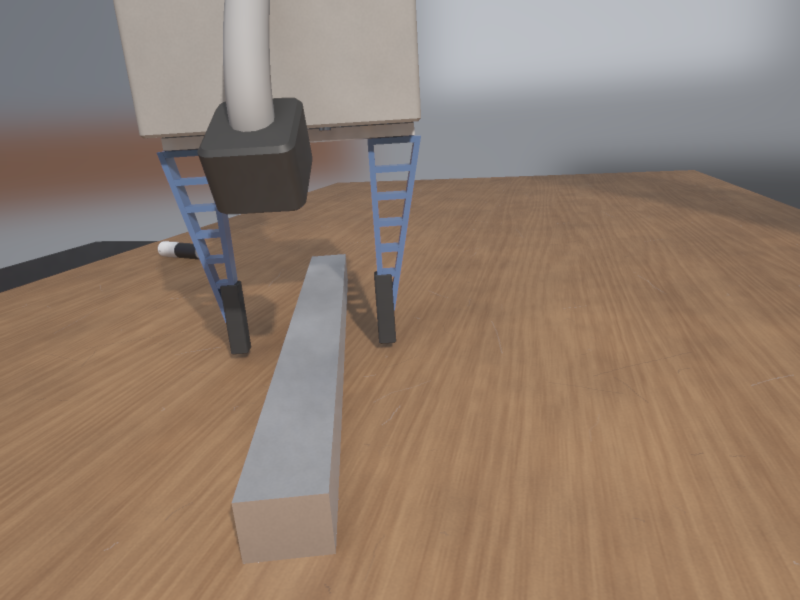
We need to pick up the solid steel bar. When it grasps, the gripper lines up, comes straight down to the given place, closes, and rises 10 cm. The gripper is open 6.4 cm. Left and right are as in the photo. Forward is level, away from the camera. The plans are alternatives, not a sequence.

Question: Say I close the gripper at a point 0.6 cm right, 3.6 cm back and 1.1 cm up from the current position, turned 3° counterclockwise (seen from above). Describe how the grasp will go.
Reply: It swings in the fingers, since they grip too far from its center of mass.

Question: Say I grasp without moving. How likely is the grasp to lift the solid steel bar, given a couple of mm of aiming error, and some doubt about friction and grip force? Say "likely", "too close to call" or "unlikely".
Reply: likely

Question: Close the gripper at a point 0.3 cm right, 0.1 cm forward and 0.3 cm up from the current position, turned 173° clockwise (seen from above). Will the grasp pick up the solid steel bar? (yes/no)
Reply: yes
